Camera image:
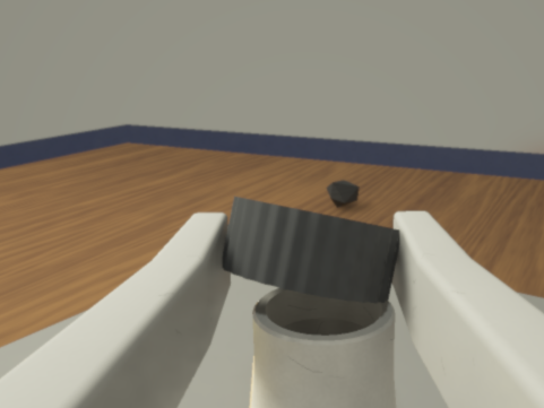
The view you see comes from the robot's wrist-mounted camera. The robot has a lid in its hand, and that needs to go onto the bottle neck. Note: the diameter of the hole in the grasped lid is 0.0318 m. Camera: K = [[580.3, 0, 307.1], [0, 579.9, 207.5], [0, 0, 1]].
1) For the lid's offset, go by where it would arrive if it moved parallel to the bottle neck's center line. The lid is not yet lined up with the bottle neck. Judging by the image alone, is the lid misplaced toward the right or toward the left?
Toward the left

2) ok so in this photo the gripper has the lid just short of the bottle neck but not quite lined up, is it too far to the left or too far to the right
too far to the left

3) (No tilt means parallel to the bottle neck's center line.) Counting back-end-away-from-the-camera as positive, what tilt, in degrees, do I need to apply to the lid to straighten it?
-16 degrees

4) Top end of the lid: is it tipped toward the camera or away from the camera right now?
away

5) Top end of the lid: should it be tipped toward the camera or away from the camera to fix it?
toward

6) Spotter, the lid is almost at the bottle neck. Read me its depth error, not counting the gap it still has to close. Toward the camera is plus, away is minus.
+1 mm

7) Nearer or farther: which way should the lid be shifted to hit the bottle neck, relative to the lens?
Farther

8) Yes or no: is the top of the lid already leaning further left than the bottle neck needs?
no

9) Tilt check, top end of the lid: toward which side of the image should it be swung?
Left
